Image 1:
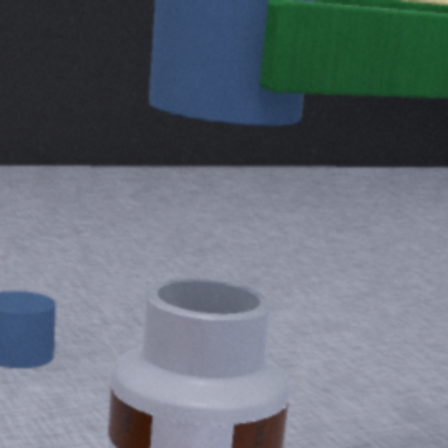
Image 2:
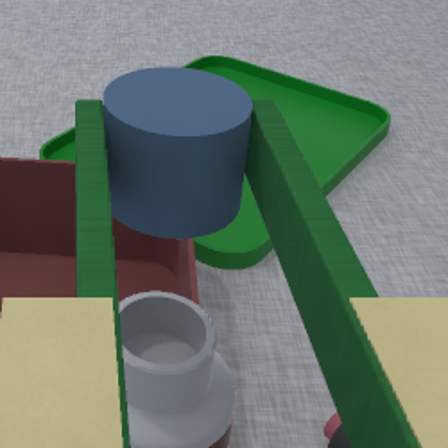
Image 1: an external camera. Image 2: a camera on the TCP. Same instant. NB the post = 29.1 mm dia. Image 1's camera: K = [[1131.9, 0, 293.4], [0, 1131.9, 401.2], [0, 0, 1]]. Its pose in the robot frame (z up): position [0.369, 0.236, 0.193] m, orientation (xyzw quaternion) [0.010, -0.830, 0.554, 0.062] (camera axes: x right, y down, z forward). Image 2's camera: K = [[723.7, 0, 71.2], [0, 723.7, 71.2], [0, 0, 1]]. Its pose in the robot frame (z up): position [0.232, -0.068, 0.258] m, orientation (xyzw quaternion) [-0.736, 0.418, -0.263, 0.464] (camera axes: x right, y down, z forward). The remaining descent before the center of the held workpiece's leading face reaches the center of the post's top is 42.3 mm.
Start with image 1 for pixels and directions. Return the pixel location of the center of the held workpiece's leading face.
(225, 110)

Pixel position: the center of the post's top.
(209, 297)

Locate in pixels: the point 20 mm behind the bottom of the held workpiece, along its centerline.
(234, 14)

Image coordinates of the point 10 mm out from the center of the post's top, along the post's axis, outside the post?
(212, 255)

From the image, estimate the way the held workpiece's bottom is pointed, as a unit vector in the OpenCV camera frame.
[-0.11, 0.92, 0.38]

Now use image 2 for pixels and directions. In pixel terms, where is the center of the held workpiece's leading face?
(169, 195)

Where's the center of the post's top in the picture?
(160, 328)

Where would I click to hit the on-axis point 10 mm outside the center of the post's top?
(162, 299)

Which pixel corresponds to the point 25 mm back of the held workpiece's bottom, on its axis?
(176, 103)

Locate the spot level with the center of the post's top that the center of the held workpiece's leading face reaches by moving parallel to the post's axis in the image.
(160, 328)

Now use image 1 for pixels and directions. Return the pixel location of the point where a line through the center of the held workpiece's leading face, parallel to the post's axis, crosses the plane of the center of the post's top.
(208, 297)
